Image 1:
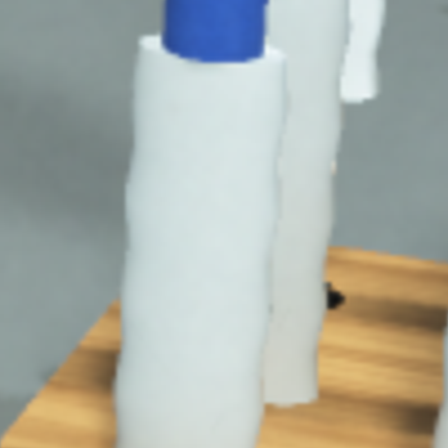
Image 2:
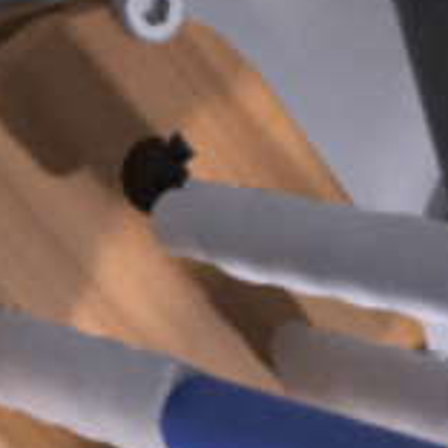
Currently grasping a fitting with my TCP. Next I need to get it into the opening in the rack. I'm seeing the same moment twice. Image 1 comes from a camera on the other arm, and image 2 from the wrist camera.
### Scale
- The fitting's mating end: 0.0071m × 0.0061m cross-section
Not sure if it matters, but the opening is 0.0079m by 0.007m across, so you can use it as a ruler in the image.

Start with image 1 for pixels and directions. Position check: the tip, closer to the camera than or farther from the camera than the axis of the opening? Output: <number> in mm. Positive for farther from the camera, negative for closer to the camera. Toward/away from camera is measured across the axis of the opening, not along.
-5.0
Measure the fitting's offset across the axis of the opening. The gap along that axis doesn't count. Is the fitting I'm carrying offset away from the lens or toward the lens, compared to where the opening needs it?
It's offset toward the lens.
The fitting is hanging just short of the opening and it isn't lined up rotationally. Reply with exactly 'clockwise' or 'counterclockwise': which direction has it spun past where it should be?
counterclockwise
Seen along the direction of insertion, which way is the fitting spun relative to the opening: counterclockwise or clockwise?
It's spun counterclockwise.
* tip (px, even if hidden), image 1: (301,206)
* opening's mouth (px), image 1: (307,296)
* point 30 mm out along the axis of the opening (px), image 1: (331,18)
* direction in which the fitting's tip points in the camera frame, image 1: [-0.04, 0.93, 0.36]
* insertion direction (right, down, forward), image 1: [-0.04, 0.93, 0.36]
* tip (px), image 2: (177,221)
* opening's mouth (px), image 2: (155,176)
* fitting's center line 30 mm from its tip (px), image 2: (354,255)
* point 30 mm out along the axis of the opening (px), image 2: (320,202)
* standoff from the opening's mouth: 11.7 mm
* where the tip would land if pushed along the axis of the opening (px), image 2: (119,210)
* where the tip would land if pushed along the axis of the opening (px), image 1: (292,313)
